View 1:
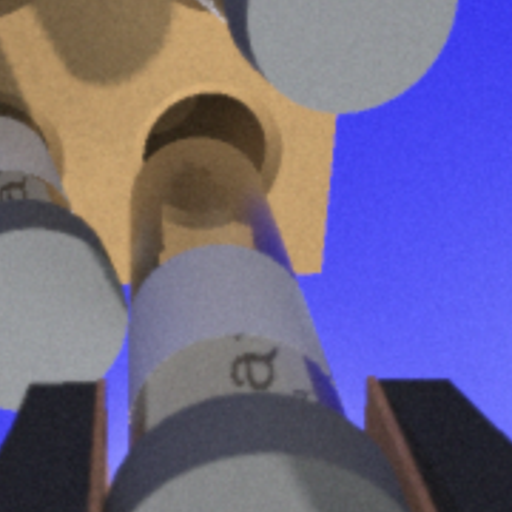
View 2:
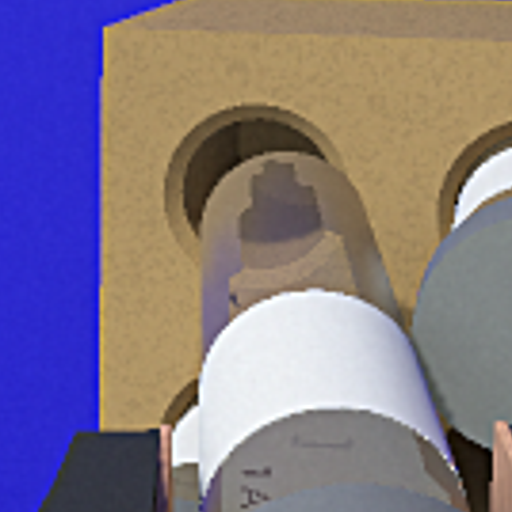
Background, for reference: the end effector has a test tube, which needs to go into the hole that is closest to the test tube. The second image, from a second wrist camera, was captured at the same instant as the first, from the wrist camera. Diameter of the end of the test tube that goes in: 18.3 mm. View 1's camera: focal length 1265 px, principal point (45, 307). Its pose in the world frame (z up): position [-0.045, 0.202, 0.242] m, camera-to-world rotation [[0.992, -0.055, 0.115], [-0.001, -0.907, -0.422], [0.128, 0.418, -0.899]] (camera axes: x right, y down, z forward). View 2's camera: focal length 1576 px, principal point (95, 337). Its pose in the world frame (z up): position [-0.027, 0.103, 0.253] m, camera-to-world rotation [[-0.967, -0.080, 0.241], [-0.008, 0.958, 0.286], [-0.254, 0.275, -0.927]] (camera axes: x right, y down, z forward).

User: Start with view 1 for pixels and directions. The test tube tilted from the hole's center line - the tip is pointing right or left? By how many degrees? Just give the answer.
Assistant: 11.0° right

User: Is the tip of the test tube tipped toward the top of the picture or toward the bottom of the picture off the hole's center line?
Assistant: down
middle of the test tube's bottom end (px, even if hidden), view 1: (196, 201)
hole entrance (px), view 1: (207, 157)
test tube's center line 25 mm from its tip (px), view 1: (206, 259)
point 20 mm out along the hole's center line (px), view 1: (243, 203)
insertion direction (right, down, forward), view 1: [-0.13, -0.42, 0.90]
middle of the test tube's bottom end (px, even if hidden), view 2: (283, 229)
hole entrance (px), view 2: (255, 198)
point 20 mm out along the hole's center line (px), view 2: (226, 232)
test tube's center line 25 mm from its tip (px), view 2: (295, 304)
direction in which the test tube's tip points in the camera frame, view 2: [0.06, -0.35, 0.93]
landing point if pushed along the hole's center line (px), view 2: (304, 199)
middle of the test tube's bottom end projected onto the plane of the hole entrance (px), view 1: (168, 160)

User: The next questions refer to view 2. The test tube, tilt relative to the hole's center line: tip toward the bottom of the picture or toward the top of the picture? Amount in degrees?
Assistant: 4.3° up

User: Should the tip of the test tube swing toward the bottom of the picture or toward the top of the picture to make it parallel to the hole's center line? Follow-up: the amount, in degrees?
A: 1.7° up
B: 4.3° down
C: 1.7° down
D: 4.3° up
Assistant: B
